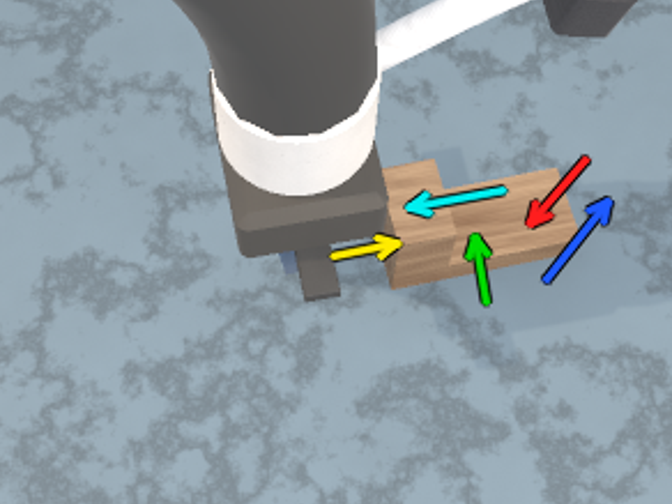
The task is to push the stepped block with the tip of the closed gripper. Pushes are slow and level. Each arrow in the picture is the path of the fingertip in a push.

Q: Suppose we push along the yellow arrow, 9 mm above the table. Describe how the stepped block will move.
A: It slides along with almost no turn.
